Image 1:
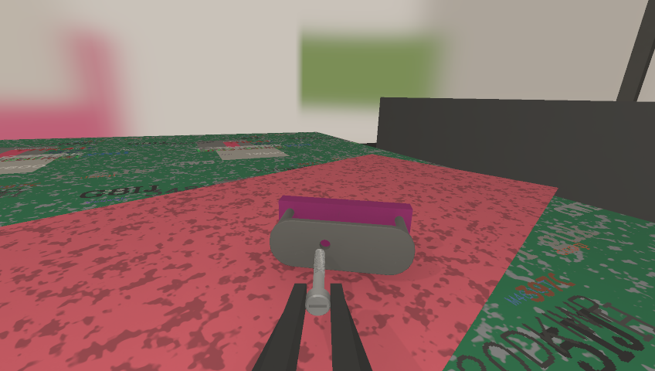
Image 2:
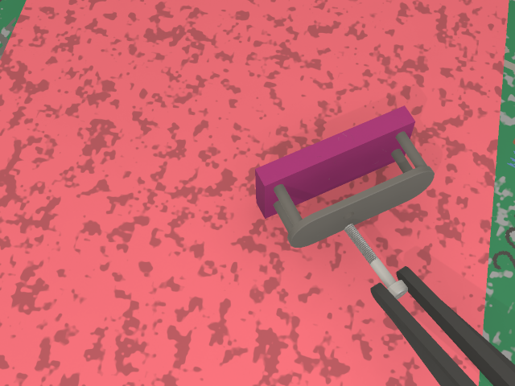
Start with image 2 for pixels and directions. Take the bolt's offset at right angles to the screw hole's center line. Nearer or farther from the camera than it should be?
farther

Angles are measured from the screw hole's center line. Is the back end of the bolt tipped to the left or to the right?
right

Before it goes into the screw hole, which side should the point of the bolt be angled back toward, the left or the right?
It should be angled back toward the right.

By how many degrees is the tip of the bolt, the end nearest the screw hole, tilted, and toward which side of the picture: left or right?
6° to the left

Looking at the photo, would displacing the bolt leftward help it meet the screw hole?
No

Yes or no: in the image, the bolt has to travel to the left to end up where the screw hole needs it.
No
